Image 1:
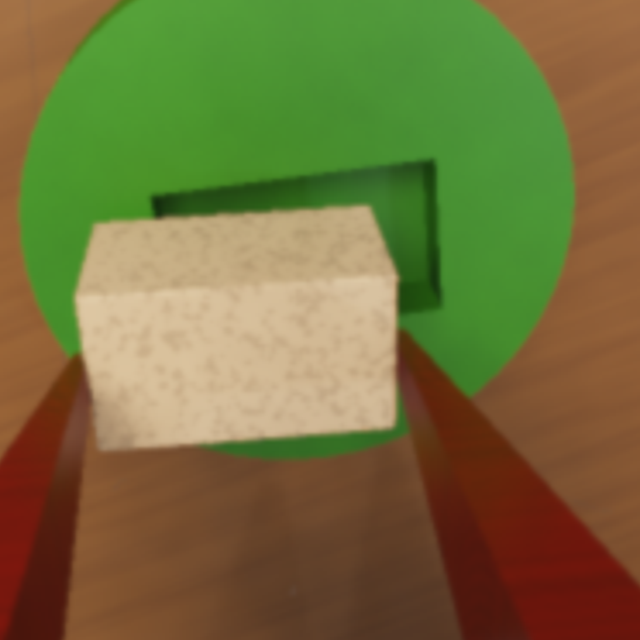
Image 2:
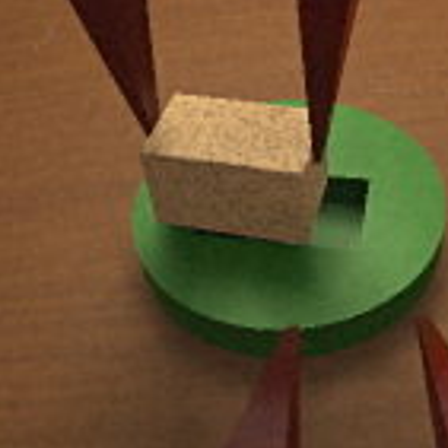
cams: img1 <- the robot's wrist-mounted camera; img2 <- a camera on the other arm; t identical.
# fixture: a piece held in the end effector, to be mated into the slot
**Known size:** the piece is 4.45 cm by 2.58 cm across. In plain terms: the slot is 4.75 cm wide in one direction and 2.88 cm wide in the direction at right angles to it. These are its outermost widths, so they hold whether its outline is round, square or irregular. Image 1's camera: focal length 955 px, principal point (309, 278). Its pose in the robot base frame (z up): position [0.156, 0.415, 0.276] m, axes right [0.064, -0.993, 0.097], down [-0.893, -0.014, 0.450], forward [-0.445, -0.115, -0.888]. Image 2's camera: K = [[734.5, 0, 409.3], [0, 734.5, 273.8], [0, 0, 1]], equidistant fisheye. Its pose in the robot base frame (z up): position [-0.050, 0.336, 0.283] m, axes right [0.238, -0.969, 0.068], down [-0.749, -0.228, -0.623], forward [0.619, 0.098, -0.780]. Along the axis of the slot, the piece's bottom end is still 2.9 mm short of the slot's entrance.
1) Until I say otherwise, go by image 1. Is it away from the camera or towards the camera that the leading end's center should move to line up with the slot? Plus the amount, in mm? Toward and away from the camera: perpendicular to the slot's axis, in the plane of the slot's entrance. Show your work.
Image 1: leading end at (238, 284), slot at (302, 255)
Image 2: leading end at (242, 201), slot at (283, 205)
Let g be the gap along the axis, d the offset away from image 1's camera, and s the offset to the right in image 1
s ≈ -11.5 mm
In image 1 it looks 2.6 mm out along the axis: 0.44 g + 0.9 d + 0.07 s = 2.6
In image 2 it looks 2.4 mm out along the axis: 0.7 g - 0.7 d - 0.18 s = 2.4
Solving: g = 2.9 mm, d = 2.4 mm
Answer: towards, 2.4 mm

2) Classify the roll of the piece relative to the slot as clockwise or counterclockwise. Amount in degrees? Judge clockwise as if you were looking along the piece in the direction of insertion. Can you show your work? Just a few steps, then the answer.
Across its leading end, its midline runs from (108, 293) to (365, 275)
Matched to the slot, that would run from (109, 301) to (365, 267)
So it's rolled about 4° clockwise
Answer: clockwise, 4°

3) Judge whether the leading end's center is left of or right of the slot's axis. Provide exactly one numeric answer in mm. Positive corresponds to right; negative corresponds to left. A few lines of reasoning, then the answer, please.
Leading end at (238, 284), slot at (302, 255)
Gap along the axis ≈ 2.9 mm
Pushed straight in, it lands at (237, 276)
Its miss has a component of 67.2 px left
Scale that way ≈ 5.83 px/mm
Offset = 67.2 / 5.83 = 11.5 mm
Answer: -11.5
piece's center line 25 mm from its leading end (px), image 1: (243, 360)
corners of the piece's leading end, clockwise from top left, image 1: (98, 224), (365, 207), (366, 338), (116, 357)
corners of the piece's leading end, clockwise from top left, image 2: (188, 163), (325, 182), (305, 244), (158, 221)
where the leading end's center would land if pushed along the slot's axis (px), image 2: (243, 208)

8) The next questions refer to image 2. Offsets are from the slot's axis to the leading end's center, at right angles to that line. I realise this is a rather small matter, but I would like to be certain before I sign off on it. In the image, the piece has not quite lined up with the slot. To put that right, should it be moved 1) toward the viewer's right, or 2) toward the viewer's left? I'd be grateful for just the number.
1
